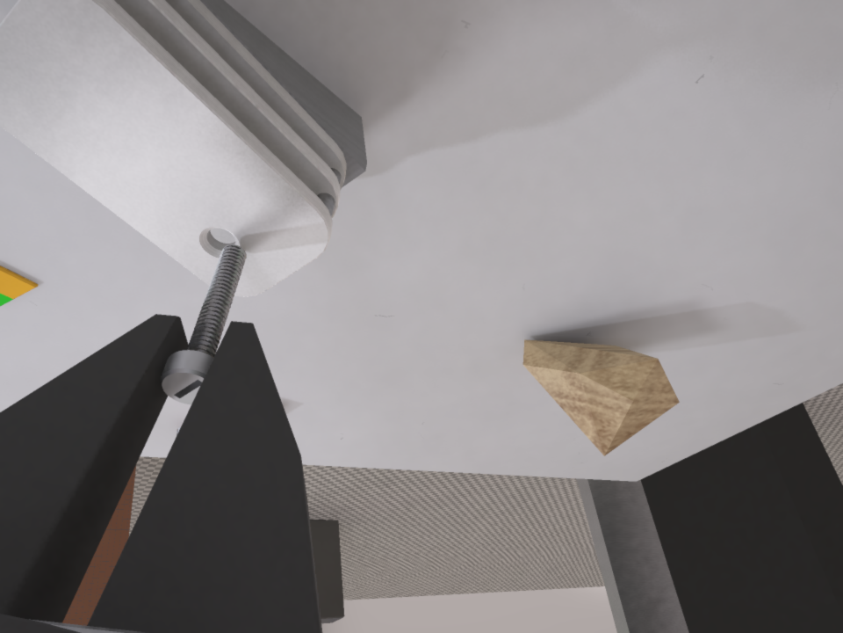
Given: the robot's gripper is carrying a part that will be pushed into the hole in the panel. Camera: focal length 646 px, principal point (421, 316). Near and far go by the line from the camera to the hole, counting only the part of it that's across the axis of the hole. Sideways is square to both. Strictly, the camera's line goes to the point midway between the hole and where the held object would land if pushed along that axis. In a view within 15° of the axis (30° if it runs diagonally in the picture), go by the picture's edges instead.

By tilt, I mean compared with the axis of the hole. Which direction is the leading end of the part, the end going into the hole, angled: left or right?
left

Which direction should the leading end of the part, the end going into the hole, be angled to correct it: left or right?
right
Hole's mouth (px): (219, 243)
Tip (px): (234, 253)
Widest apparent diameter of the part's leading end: 25 px
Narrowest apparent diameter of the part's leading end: 17 px
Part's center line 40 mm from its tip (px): (191, 379)
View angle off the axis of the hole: 43°
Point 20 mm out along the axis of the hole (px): (195, 298)
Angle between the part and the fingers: 5°
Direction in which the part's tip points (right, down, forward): [0.01, -0.70, 0.71]
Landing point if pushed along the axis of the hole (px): (237, 246)
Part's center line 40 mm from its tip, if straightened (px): (183, 379)
